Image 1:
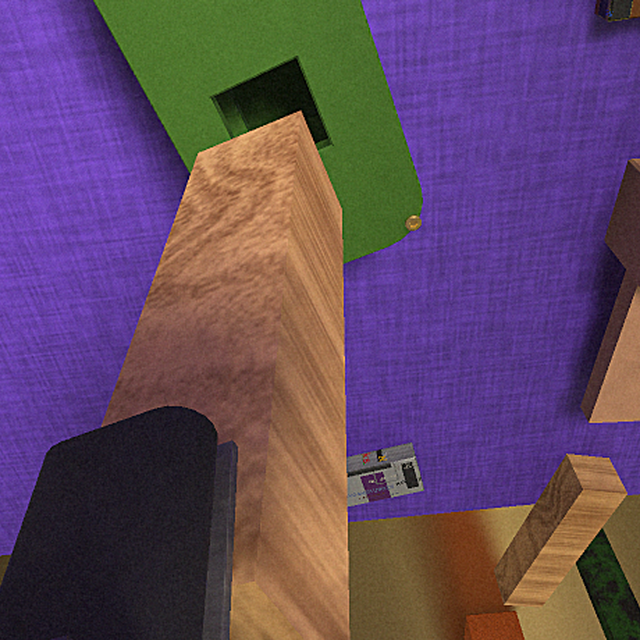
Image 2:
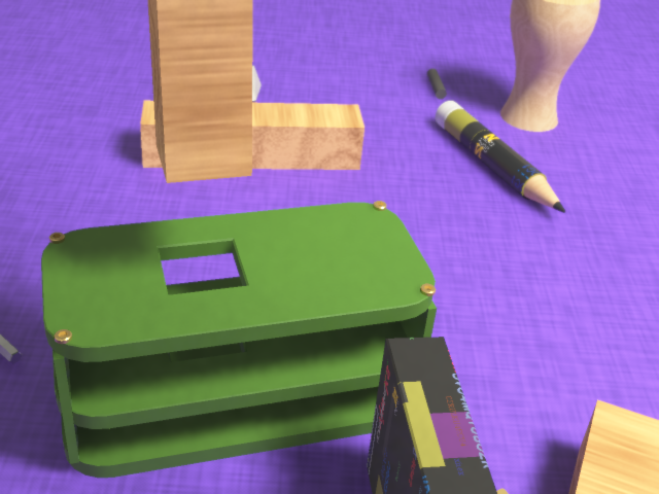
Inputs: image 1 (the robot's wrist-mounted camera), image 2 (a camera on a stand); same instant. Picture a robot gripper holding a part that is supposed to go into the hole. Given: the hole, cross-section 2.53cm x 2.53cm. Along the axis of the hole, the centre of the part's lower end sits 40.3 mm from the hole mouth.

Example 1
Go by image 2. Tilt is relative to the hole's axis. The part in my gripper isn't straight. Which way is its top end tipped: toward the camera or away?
Away from the camera.
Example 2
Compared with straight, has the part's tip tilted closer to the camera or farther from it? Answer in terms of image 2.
Closer to the camera.
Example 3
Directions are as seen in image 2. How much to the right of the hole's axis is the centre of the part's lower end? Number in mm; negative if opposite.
+0.9
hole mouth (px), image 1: [272, 122]
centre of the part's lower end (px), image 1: [271, 181]
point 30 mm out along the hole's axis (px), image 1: [273, 167]
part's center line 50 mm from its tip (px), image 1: [252, 312]
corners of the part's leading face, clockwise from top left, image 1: [198, 153], [300, 110], [342, 209], [246, 243]
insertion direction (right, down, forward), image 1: [-0.03, -0.65, 0.76]
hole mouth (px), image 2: [201, 265]
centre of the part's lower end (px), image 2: [202, 160]
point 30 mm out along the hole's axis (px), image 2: [200, 189]
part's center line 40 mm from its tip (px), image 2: [199, 31]
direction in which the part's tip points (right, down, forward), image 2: [-0.05, 0.85, 0.53]
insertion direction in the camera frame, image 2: [-0.07, 0.80, 0.59]
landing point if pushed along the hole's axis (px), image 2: [204, 265]
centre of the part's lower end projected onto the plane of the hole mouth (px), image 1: [271, 119]
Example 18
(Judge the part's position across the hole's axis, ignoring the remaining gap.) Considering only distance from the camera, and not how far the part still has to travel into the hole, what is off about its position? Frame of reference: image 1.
It is too close to the camera
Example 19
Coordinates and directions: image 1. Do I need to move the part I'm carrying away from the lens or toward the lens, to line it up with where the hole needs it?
I need to move it away from the lens.
